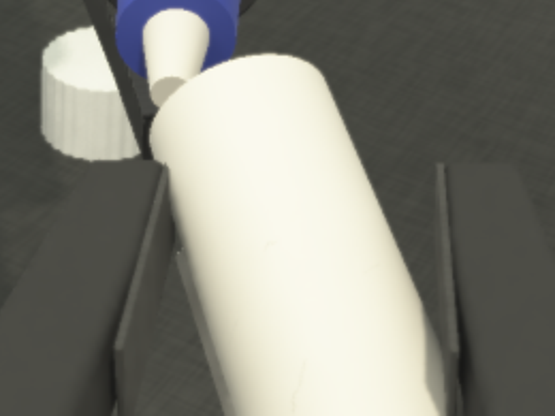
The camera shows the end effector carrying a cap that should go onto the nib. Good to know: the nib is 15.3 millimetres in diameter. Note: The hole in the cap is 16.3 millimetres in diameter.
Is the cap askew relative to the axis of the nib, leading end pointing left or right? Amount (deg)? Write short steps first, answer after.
Leading end at (239, 115)
30 mm back along its center line: (330, 358)
If it were straight, that would be at (237, 318)
The difference has a component of 98.8 px right
At about 10.92 px/mm, that's 98.8 / 10.92 = 9.0 mm
Its rear end leans asin(9.0 / 30) = 17° that way, so its leading end points left
Final answer: left, 17°

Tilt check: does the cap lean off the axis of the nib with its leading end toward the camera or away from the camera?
toward

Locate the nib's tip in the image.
(171, 93)

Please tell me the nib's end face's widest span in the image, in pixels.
42 px

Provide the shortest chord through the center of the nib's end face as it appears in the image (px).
34 px

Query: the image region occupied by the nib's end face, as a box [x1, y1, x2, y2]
[150, 76, 192, 110]

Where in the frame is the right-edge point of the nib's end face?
(193, 94)

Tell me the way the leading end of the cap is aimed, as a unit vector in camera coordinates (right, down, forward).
[-0.36, -0.67, 0.65]

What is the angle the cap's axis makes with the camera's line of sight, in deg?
54°

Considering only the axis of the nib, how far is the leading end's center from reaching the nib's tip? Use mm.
3.8 mm

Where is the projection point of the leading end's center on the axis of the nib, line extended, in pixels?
(170, 114)

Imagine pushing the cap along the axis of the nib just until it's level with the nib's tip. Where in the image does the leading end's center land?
(239, 94)

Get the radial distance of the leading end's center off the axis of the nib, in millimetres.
7.4 mm
